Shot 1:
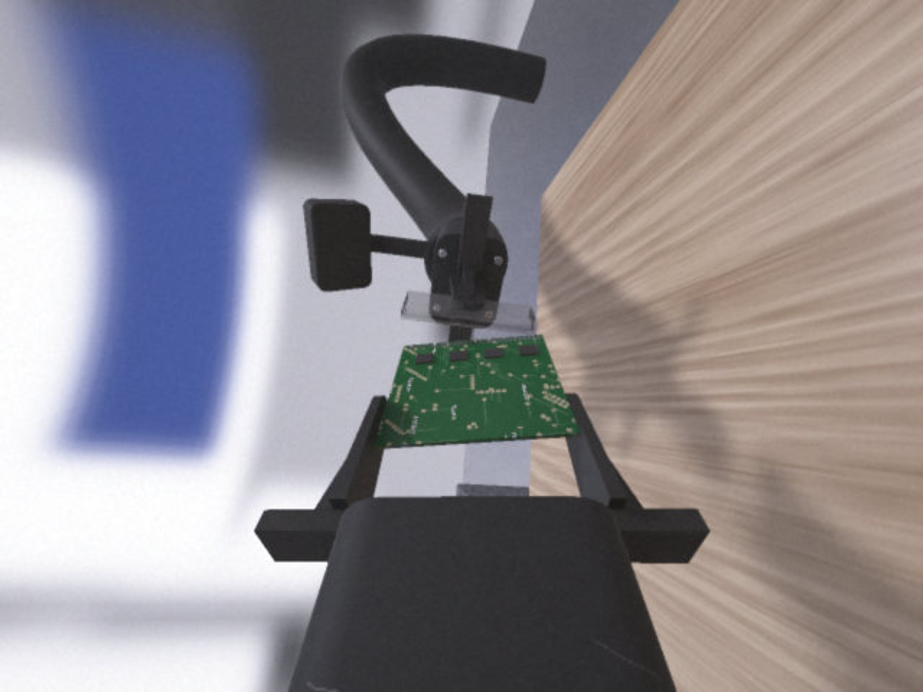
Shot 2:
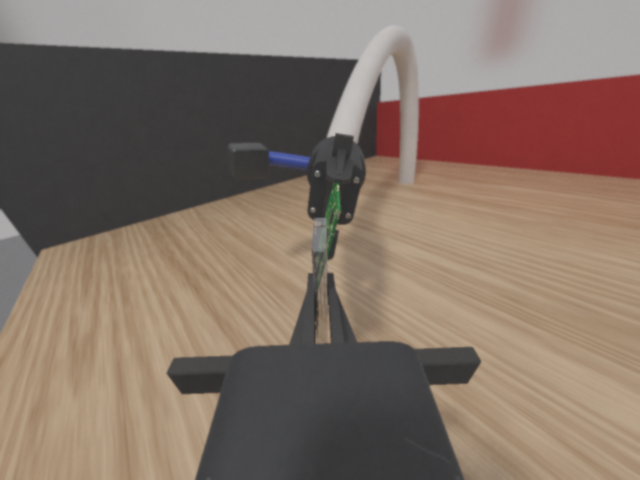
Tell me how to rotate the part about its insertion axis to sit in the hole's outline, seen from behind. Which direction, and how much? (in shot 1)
Clockwise, 13 degrees
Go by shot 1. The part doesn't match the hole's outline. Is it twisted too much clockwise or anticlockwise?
anticlockwise
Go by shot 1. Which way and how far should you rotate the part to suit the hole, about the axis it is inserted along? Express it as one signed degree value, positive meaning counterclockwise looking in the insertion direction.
-13°
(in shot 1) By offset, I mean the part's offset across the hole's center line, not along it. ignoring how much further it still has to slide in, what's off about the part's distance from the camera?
it's too far
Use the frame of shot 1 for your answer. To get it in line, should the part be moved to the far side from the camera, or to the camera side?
To the camera side, 2.2 mm.
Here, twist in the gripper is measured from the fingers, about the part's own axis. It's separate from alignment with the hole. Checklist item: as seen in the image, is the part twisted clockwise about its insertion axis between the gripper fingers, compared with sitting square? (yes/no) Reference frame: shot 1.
No
